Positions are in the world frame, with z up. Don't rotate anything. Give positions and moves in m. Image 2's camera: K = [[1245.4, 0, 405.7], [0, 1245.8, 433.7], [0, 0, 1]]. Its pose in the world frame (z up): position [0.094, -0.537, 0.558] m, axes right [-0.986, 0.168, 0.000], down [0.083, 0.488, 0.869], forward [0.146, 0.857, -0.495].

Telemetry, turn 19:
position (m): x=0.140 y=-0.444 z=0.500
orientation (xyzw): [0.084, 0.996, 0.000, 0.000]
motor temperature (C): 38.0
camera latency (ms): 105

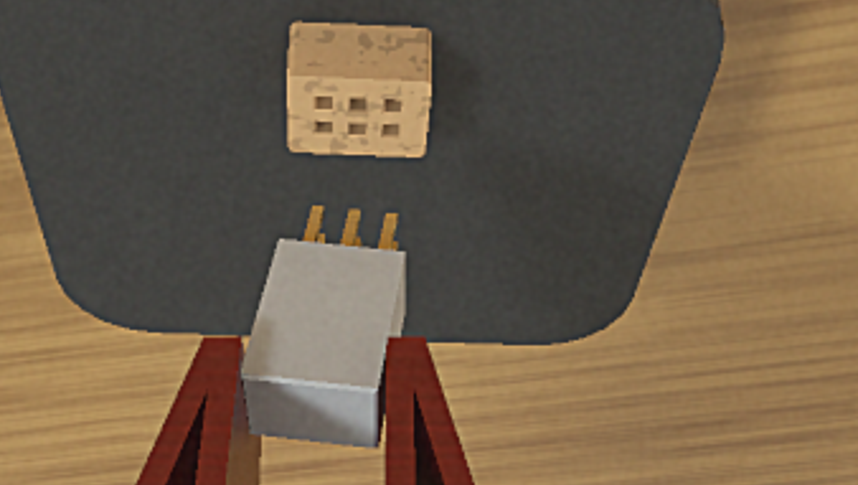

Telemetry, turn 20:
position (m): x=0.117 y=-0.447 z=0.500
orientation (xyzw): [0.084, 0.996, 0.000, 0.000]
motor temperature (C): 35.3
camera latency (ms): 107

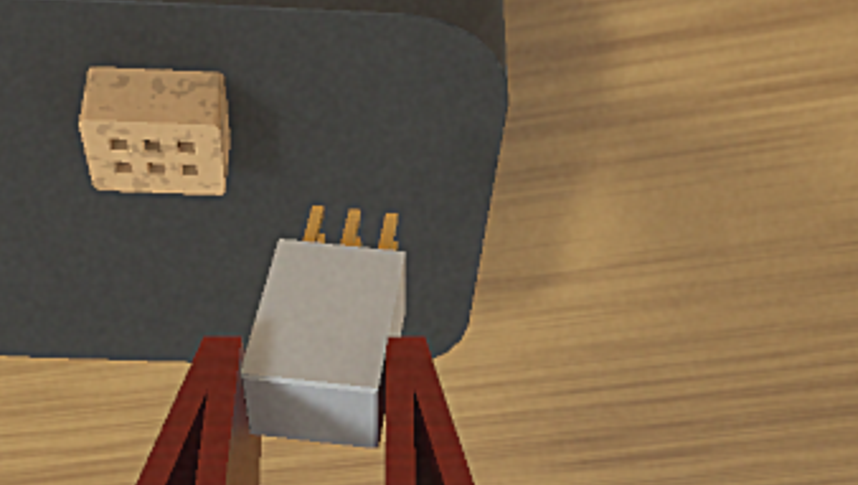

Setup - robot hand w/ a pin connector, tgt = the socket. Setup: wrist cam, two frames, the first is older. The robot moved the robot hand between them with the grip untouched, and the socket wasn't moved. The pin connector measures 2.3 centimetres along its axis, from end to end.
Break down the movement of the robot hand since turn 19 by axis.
x=-0.023 y=-0.003 z=0.000

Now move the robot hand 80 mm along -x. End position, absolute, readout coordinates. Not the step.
x=0.037 y=-0.447 z=0.500
